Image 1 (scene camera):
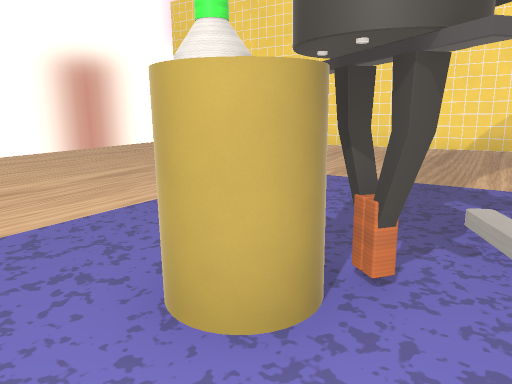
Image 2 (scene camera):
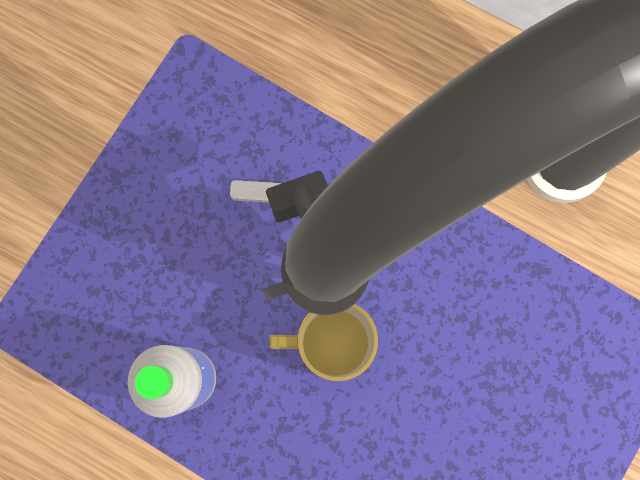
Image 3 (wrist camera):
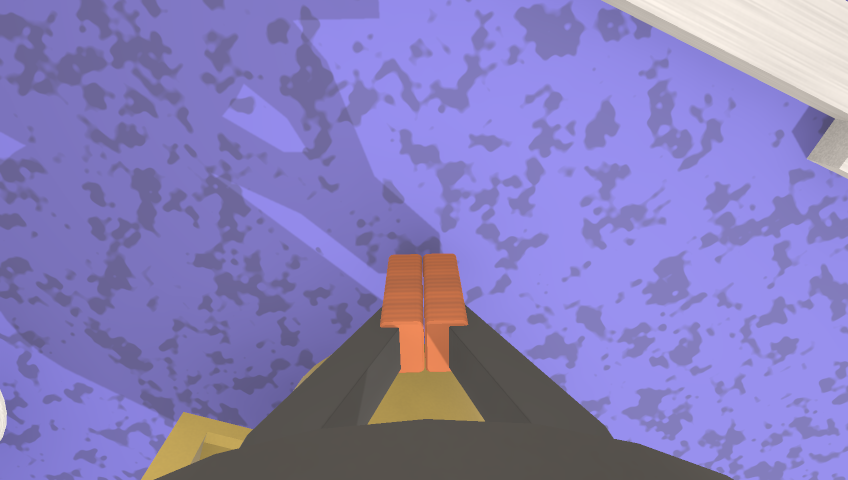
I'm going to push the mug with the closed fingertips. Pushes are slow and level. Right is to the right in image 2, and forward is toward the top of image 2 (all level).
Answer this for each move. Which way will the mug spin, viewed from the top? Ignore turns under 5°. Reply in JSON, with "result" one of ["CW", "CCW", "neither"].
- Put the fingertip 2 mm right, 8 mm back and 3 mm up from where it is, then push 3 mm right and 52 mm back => {"result": "neither"}
